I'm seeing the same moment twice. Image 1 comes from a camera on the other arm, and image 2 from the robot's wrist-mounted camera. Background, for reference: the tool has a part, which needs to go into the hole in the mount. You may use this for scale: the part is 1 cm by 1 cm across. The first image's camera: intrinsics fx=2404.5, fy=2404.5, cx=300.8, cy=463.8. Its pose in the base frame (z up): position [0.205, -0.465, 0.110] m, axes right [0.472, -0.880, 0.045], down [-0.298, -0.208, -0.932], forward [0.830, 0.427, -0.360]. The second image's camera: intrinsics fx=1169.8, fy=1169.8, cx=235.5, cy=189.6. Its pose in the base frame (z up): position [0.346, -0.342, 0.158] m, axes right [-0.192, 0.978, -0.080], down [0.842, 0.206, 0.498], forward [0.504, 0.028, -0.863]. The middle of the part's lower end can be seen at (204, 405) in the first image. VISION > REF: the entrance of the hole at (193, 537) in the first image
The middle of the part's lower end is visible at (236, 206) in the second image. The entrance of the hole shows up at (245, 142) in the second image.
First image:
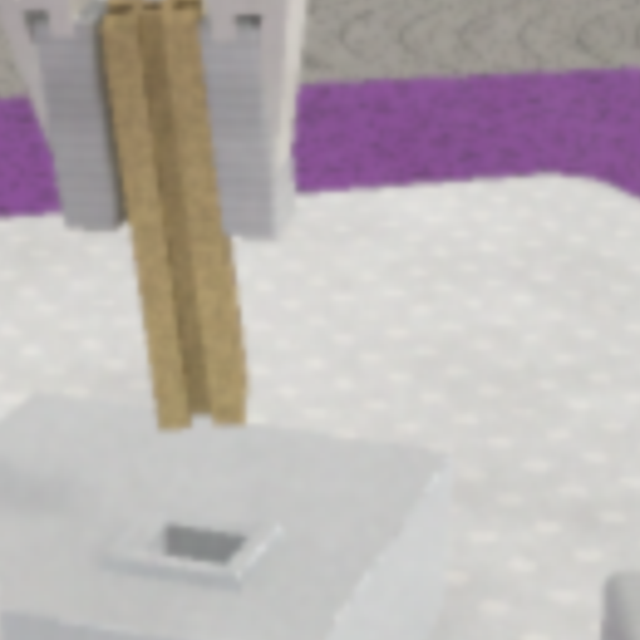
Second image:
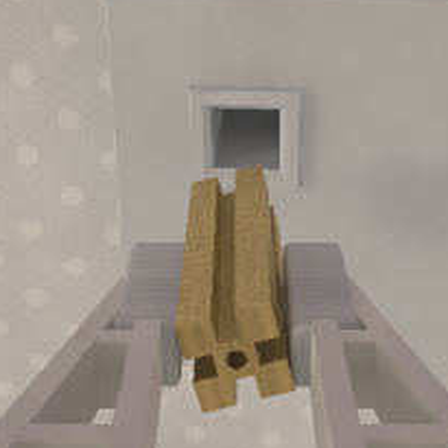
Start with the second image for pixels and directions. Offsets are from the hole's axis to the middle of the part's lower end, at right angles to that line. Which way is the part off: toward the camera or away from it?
Away from the camera, 2.0 mm.
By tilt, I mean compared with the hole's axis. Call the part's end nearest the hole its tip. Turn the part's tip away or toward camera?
toward
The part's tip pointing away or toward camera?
away
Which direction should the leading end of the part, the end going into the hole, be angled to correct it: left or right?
right
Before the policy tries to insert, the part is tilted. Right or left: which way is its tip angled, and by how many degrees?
Left, 2.9 degrees
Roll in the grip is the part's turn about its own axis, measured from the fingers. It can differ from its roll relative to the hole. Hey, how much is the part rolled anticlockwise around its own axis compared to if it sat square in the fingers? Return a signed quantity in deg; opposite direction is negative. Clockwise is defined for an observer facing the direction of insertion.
15.7
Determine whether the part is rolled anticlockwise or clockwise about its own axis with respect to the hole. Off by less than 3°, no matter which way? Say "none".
Anticlockwise
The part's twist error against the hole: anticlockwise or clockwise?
The twist error is anticlockwise.
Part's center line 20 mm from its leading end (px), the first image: (184, 249)
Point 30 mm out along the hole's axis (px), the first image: (201, 290)
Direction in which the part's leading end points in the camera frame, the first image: [0.09, 0.85, 0.52]
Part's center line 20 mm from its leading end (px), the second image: (236, 258)
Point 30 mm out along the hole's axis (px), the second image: (227, 250)
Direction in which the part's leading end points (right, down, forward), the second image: [0.00, -0.31, 0.95]
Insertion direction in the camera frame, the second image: [0.08, -0.50, 0.86]
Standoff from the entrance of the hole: 15.6 mm
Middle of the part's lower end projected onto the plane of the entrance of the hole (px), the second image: (244, 154)
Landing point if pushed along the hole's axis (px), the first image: (200, 531)
